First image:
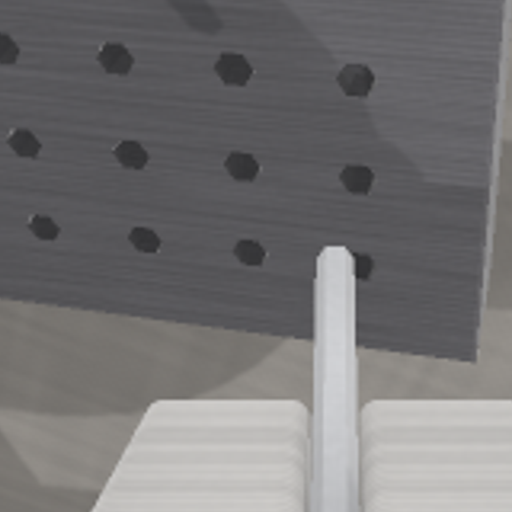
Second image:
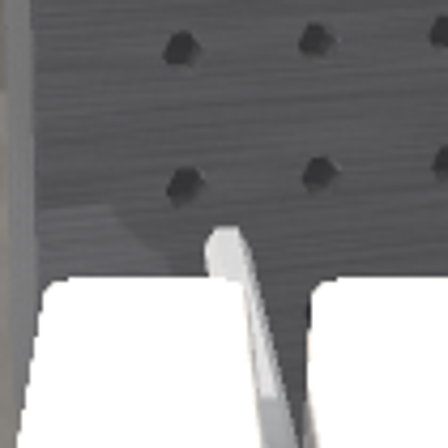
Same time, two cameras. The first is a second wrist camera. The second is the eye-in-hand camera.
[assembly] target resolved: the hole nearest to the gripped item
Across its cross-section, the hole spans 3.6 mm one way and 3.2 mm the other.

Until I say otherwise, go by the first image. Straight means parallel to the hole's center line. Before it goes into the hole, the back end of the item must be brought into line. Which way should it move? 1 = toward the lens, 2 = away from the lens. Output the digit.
2
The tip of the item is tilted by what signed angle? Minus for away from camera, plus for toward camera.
-3.6°
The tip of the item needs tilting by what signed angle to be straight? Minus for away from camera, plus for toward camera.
+3.6°
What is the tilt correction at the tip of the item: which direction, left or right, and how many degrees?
Right, 11.4°
